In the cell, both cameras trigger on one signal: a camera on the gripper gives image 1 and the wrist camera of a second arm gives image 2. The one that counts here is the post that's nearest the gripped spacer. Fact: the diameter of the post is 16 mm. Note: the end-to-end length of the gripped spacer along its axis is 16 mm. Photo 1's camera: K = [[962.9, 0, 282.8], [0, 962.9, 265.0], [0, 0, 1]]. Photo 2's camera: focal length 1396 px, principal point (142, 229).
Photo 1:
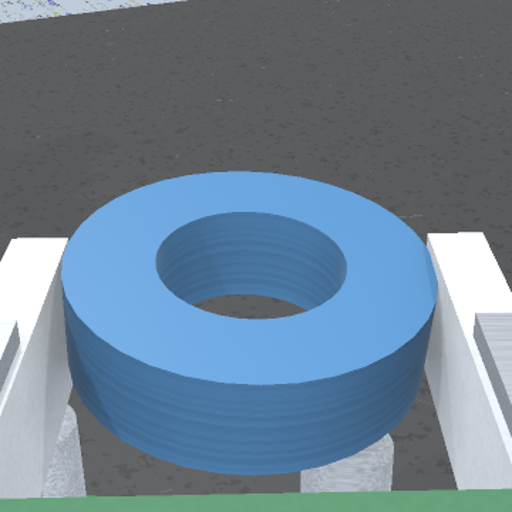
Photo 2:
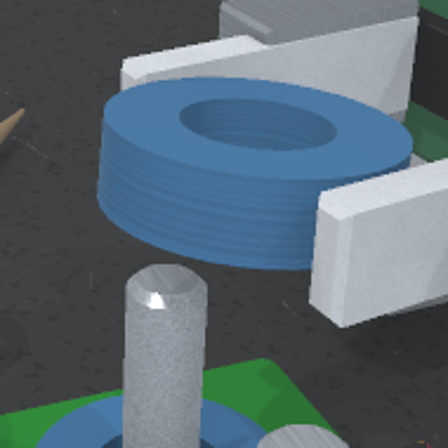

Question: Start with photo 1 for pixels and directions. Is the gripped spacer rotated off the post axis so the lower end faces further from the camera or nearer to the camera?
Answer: further

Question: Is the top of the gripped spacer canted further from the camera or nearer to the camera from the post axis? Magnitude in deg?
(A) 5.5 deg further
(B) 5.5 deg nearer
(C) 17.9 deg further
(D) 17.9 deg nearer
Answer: B

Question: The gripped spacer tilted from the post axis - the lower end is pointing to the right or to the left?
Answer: left

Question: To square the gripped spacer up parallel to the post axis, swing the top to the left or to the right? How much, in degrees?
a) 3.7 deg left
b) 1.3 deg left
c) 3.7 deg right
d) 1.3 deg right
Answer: a

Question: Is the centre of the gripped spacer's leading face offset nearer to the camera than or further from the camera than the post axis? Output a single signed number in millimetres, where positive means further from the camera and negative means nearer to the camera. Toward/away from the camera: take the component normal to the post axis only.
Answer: -6.6

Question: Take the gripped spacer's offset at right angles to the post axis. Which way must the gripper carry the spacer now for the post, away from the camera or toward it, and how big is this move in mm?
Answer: Away from the camera, 6.6 mm.

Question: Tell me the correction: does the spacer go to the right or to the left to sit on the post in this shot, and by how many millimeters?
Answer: To the right, 16.5 millimeters
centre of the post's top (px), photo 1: (347, 435)
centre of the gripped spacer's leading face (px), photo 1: (247, 346)
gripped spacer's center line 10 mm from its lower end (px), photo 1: (250, 294)
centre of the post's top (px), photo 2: (167, 279)
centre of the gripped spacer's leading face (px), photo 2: (247, 207)
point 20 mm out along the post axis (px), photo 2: (171, 187)
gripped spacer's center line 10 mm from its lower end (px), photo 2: (253, 155)
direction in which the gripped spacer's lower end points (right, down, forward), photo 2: [-0.08, 0.92, 0.39]
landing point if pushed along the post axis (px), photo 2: (240, 312)
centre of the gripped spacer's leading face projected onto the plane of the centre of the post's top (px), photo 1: (249, 459)
